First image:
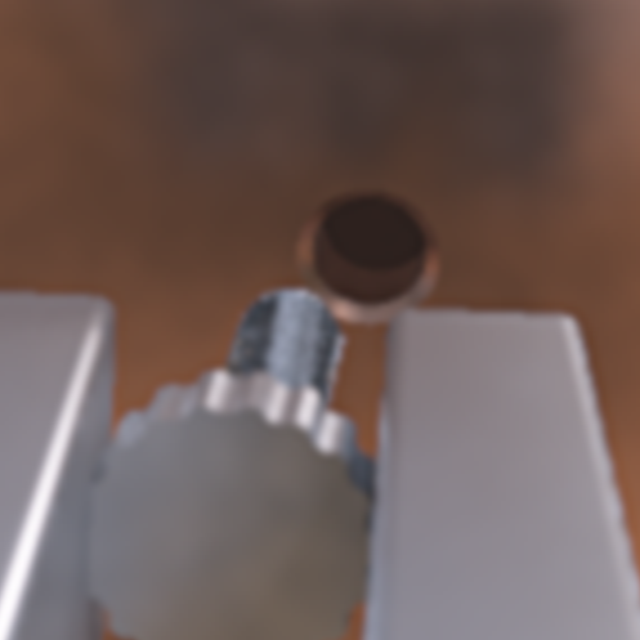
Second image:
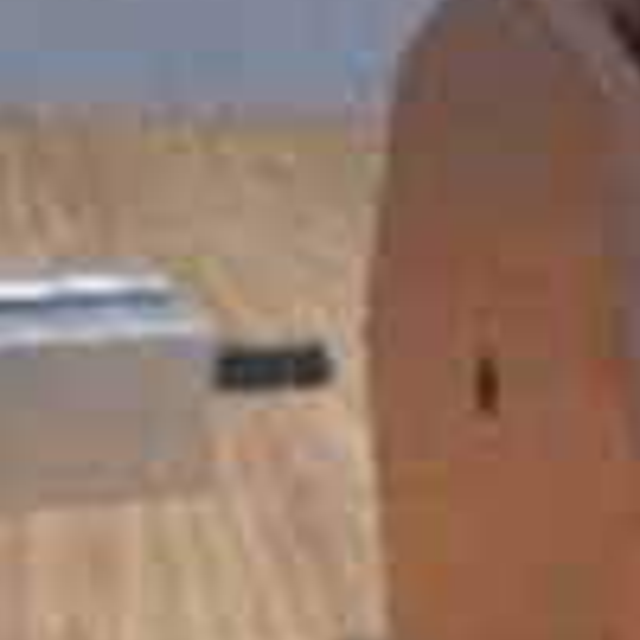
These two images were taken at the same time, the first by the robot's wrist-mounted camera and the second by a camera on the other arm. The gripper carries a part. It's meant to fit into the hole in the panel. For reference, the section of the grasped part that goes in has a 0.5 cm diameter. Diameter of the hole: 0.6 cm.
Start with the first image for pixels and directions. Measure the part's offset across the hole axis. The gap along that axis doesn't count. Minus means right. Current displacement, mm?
2.6 mm
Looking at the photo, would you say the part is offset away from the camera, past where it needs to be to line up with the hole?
No
